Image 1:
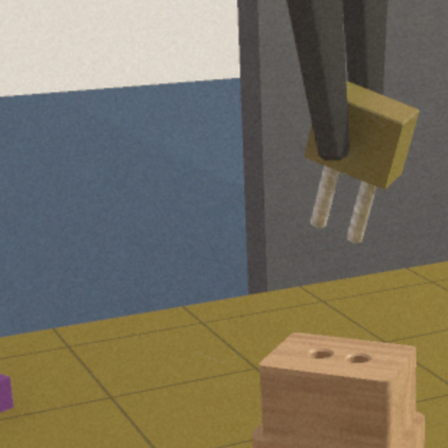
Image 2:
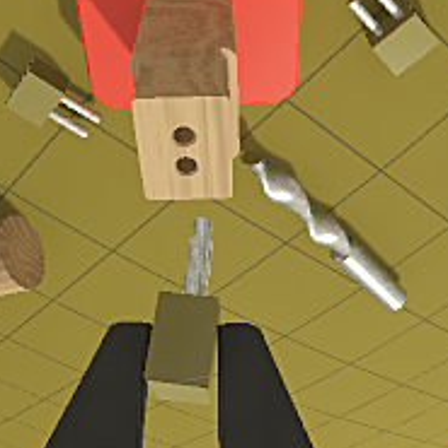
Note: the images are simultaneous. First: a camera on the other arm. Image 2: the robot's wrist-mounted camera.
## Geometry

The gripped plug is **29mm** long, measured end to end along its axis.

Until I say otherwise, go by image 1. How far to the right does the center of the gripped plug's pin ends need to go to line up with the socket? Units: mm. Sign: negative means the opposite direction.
0.3

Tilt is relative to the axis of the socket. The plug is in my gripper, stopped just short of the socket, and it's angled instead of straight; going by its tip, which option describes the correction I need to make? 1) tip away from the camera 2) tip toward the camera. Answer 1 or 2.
2

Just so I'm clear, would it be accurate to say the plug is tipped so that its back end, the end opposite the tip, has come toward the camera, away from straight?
Yes

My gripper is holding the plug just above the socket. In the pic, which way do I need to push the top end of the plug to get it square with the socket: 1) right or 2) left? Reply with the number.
2

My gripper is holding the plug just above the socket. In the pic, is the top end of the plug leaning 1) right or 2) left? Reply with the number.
1

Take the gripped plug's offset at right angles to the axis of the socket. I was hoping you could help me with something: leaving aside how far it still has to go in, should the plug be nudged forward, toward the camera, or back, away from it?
forward

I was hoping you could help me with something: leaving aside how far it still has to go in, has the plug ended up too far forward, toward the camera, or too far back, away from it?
back

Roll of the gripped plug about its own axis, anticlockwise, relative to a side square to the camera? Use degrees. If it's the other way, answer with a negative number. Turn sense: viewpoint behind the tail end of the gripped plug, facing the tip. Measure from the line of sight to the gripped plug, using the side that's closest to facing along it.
-16.6
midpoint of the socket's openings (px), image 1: (339, 355)
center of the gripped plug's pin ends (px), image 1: (336, 231)
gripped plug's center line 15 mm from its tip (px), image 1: (353, 164)
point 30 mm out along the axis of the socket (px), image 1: (337, 211)
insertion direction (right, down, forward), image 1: [0.00, 0.94, 0.34]
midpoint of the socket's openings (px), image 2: (184, 151)
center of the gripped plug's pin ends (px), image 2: (203, 232)
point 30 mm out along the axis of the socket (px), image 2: (178, 262)
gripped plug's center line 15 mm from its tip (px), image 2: (191, 313)
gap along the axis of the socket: 24.8 mm
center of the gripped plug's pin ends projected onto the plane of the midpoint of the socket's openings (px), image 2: (204, 144)
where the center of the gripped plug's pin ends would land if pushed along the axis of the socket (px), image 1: (337, 347)

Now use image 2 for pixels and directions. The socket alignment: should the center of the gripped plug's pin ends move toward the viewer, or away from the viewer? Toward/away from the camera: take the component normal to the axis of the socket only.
away

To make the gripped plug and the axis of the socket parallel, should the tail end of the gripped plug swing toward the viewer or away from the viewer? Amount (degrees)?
17.8° toward

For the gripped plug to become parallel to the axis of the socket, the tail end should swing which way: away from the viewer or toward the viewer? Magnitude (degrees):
17.8° toward

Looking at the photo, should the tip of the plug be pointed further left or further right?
It should be pointed further left.
